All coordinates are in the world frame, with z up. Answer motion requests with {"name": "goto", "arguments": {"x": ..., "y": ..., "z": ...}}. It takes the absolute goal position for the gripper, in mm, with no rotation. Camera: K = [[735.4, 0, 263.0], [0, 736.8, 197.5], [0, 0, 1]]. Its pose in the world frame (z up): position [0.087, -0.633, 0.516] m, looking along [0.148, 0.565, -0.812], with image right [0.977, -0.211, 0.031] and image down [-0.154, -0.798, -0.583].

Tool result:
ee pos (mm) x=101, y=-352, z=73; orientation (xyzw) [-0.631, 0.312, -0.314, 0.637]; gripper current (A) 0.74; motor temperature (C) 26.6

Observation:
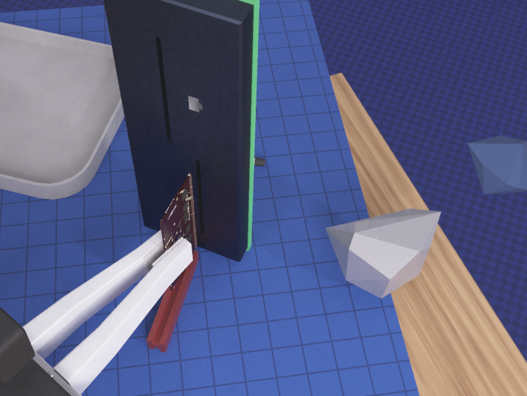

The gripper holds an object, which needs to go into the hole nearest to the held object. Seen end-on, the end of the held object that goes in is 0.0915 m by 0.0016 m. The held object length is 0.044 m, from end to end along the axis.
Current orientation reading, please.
[-0.631, 0.312, -0.314, 0.637]
